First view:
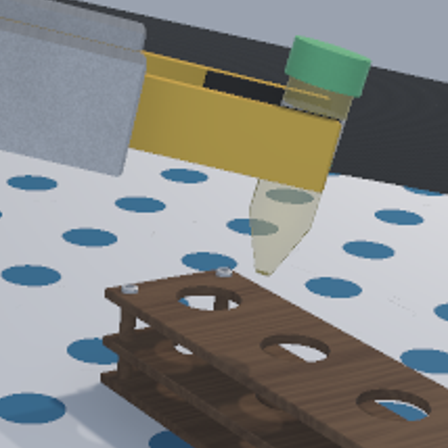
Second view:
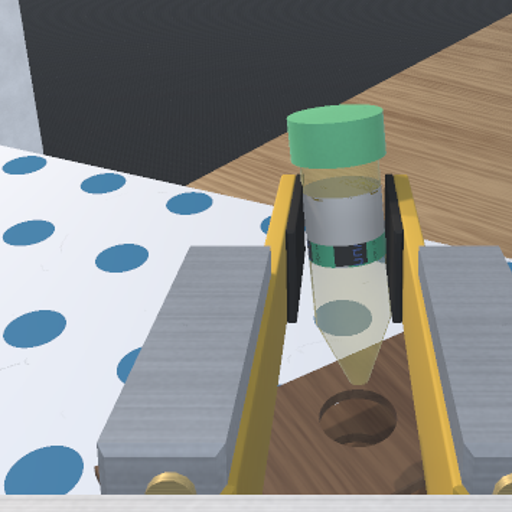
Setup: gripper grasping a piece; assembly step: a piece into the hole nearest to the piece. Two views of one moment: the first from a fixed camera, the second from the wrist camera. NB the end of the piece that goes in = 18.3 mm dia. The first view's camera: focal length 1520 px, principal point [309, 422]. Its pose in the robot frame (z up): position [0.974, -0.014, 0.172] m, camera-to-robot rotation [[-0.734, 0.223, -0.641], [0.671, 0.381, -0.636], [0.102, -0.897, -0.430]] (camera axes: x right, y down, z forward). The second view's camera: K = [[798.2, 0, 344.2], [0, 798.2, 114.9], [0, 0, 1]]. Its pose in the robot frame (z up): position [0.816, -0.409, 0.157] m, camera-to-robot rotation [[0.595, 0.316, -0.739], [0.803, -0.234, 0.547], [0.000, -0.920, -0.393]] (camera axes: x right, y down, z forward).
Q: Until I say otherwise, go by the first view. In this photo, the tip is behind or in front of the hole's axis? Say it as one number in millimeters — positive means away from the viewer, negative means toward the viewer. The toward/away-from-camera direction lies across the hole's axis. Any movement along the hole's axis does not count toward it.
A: -1.3

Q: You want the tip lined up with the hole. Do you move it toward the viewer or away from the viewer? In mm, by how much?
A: 1.3 mm away

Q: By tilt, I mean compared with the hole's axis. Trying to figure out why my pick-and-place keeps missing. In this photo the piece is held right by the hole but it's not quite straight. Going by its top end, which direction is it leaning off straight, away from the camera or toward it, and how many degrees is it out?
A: Away from the camera, 7°

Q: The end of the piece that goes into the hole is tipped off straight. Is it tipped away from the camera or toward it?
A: toward

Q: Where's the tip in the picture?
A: [262, 273]

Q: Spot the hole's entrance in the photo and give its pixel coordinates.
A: [295, 347]

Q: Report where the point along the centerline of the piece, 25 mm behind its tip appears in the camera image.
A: [288, 190]

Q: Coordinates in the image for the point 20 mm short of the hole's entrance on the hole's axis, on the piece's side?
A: [301, 284]

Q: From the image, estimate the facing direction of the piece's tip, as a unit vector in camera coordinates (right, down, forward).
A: [-0.30, 0.90, 0.31]

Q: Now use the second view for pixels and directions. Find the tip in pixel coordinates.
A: [359, 380]

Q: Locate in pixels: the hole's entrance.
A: [358, 416]

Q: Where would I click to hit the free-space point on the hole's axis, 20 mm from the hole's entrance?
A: [358, 356]

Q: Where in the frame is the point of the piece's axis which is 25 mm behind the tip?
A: [350, 283]

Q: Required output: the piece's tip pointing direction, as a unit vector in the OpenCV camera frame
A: [0.09, 0.98, 0.19]

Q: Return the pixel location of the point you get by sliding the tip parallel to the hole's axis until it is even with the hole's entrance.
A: [358, 450]

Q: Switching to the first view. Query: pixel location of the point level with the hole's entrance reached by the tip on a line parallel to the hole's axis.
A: [255, 345]

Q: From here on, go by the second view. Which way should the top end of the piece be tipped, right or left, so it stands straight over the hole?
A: It should be tipped right.

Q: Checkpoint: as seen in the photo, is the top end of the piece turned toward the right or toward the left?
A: left
